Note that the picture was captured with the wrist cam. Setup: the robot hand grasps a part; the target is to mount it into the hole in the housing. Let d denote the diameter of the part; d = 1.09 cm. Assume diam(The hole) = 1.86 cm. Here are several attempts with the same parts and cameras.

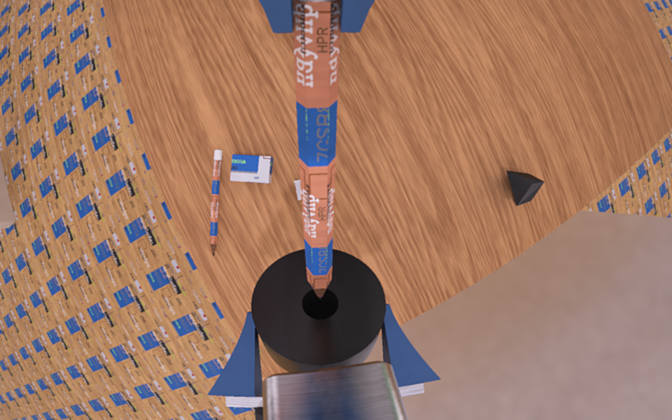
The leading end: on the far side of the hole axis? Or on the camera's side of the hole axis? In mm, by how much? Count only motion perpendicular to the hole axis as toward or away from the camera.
0.0 mm
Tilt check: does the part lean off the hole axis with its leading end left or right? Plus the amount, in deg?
0°
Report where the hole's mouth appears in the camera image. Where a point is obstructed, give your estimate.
[320, 303]
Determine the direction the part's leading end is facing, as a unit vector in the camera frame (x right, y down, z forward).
[-0.03, 0.71, 0.71]

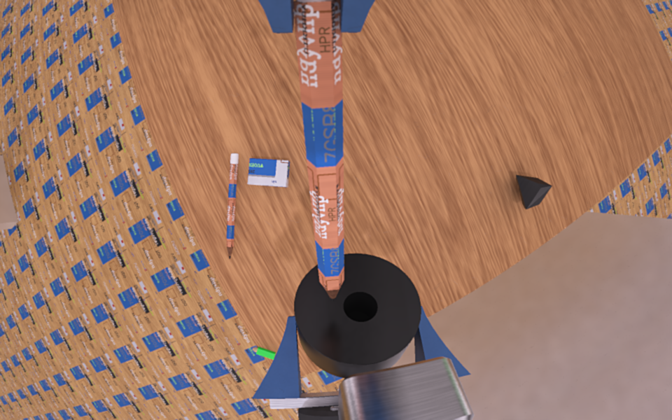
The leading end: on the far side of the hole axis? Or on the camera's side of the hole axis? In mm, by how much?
camera's side, 5.4 mm
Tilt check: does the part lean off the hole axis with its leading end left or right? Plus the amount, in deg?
right, 3°
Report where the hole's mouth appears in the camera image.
[360, 306]
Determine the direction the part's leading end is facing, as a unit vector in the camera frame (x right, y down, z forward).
[0.02, 0.71, 0.70]

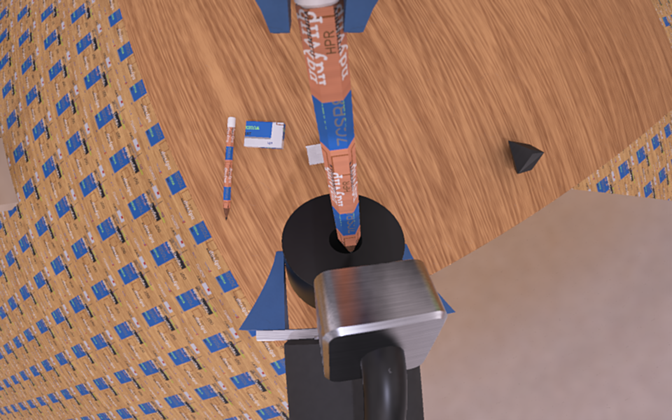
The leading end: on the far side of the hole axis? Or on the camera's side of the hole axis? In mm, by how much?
camera's side, 8.7 mm
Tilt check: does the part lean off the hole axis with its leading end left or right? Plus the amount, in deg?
right, 6°
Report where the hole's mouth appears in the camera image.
[345, 239]
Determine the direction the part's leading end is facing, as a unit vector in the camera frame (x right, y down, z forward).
[0.09, 0.53, 0.84]

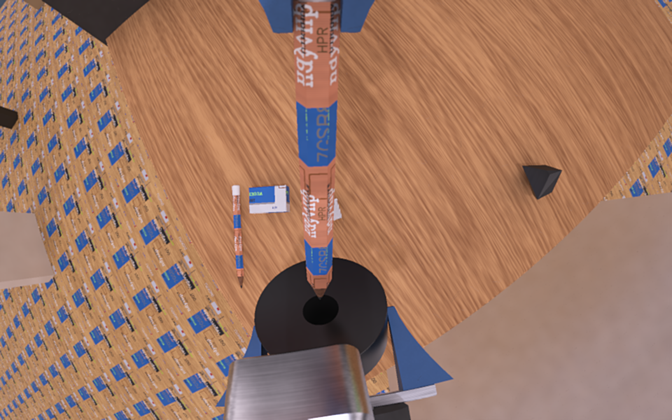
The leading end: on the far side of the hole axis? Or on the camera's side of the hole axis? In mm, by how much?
far side, 1.7 mm
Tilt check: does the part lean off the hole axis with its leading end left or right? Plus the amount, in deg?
left, 8°
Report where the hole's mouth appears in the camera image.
[320, 309]
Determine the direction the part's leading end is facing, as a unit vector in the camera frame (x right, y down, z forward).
[-0.03, 0.71, 0.71]

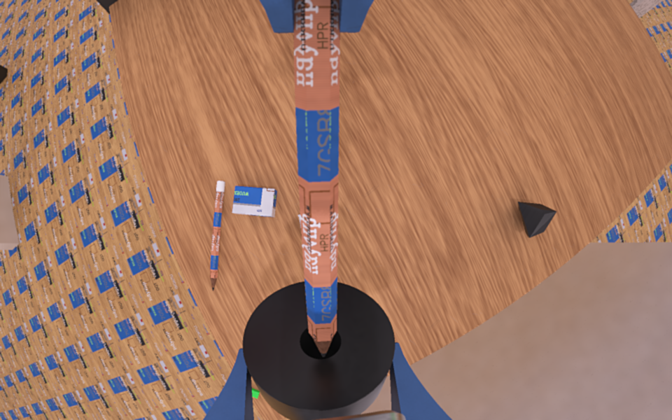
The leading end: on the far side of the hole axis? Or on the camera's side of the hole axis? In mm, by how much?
camera's side, 7.7 mm
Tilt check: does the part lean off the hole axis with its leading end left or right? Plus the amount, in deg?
0°
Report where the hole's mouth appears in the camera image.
[320, 341]
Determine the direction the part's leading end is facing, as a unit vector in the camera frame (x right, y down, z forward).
[-0.01, 0.86, 0.50]

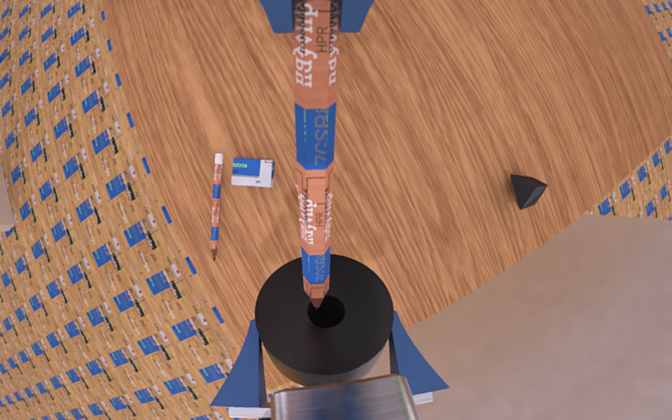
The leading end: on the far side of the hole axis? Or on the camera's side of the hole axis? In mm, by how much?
camera's side, 0.1 mm
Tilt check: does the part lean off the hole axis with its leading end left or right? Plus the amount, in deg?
left, 1°
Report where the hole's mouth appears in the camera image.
[326, 311]
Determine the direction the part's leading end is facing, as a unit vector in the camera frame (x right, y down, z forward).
[-0.04, 0.74, 0.67]

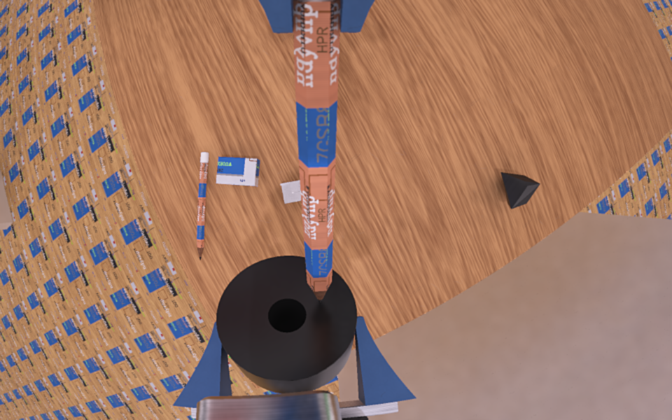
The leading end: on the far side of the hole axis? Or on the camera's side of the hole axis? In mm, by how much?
far side, 5.4 mm
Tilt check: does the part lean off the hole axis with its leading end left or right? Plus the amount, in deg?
0°
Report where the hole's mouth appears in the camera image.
[287, 315]
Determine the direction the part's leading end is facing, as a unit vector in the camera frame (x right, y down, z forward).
[-0.03, 0.72, 0.70]

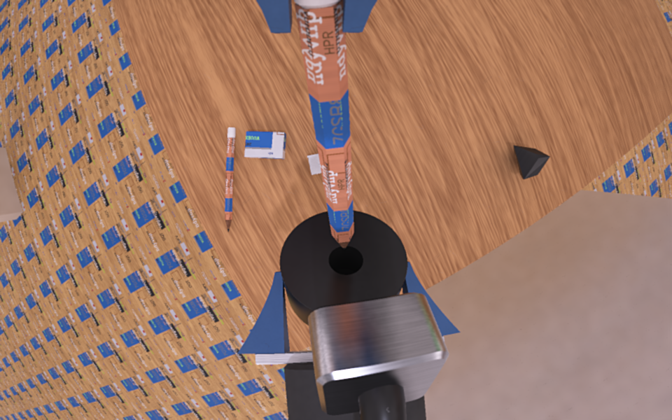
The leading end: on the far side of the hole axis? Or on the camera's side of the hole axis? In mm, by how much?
far side, 5.7 mm
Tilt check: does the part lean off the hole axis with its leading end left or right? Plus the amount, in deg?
right, 3°
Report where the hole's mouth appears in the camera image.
[345, 259]
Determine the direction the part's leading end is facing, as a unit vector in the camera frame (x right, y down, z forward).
[0.06, 0.52, 0.85]
